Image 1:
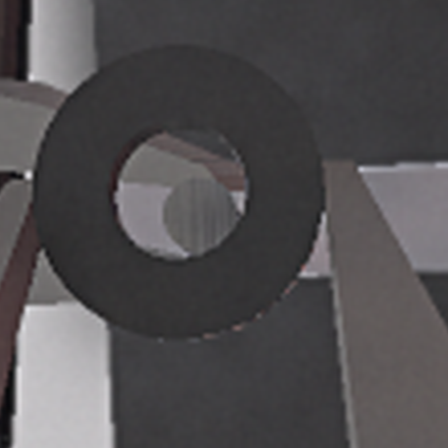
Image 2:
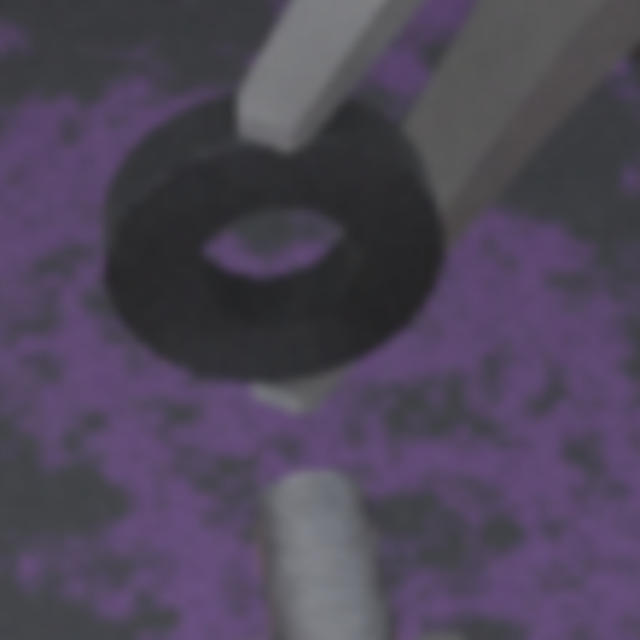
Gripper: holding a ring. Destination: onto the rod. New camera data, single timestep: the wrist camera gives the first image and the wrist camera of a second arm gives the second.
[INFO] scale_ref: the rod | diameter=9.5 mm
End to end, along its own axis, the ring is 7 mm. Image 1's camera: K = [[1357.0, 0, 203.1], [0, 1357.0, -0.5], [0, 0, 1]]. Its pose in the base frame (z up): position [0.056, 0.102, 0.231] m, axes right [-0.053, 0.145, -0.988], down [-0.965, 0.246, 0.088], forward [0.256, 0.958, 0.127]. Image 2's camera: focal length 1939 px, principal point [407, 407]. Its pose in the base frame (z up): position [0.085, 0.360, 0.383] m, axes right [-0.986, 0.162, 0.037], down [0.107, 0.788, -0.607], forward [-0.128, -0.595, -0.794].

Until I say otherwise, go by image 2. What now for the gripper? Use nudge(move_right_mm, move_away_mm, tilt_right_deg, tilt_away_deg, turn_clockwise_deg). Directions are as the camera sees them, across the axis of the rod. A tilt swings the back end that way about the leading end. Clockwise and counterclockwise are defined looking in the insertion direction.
nudge(-0.7, -0.1, 0, 0, 0)

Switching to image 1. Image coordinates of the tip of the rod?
[199, 214]

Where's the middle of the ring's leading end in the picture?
[182, 195]

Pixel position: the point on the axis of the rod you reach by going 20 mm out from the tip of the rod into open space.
[187, 196]

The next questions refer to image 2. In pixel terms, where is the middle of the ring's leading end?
[278, 269]

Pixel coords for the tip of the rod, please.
[311, 510]

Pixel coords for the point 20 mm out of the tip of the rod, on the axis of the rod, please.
[280, 329]

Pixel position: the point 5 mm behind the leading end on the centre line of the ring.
[271, 230]

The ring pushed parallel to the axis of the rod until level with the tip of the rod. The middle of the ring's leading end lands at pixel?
[320, 509]

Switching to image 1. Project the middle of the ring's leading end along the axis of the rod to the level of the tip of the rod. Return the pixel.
[200, 219]

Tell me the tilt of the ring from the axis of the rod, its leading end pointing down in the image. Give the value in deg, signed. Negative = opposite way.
0
